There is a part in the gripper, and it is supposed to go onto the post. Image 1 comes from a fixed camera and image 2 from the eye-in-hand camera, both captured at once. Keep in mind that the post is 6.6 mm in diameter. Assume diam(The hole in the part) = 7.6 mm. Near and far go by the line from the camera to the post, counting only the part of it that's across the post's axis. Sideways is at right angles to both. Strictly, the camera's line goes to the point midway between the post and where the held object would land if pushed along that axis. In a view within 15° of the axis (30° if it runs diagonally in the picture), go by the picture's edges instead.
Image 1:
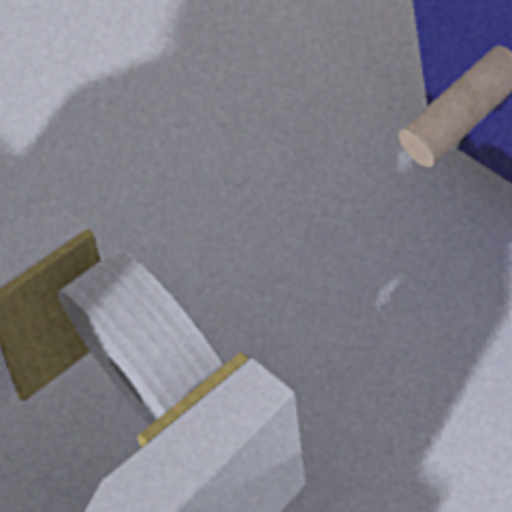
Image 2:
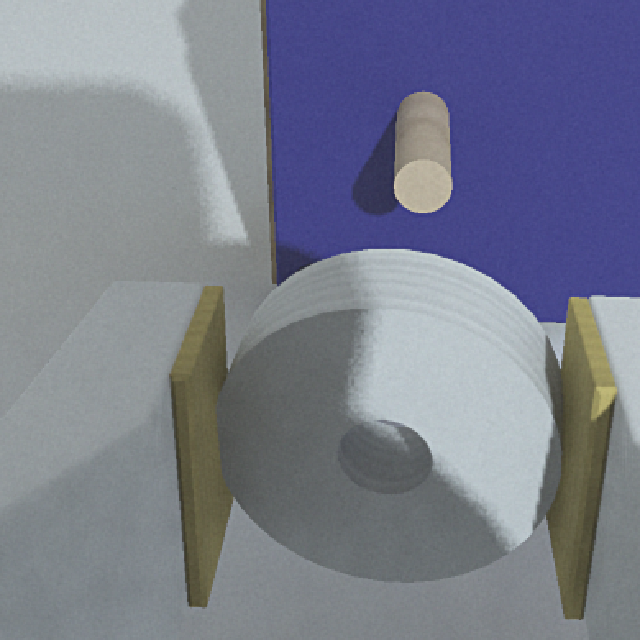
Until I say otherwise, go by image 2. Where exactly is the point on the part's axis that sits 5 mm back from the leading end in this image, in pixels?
(391, 427)
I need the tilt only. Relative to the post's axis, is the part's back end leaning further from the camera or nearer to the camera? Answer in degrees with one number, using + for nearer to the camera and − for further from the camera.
0
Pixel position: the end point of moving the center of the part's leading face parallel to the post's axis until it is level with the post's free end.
(404, 176)
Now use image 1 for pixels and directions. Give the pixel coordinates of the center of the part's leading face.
(182, 335)
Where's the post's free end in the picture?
(416, 148)
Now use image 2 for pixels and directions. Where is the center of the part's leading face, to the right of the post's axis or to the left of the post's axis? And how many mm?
left, 2.2 mm
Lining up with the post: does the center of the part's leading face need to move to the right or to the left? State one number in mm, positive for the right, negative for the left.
2.2
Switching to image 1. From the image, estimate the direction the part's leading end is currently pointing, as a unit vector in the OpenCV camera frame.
[0.73, -0.56, 0.39]
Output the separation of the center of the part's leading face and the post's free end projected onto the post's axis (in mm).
41.9 mm
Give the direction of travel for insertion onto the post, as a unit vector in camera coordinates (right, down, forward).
[0.65, -0.61, 0.45]
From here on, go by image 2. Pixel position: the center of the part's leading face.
(398, 391)
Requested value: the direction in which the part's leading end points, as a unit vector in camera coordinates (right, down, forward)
[0.13, -0.62, 0.77]
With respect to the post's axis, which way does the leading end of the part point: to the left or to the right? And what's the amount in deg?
right, 6 deg
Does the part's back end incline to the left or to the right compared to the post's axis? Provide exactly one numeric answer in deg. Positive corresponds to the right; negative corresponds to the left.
-6
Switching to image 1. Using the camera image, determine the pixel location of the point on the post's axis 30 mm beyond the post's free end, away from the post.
(263, 288)
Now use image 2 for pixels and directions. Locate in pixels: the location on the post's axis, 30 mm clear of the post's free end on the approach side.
(423, 329)
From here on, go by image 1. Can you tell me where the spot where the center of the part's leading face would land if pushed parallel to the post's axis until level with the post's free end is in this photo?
(403, 135)
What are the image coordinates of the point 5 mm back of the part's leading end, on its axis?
(150, 359)
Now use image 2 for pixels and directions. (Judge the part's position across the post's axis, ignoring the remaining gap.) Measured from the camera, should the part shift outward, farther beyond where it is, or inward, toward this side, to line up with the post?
Outward
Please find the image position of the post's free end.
(423, 186)
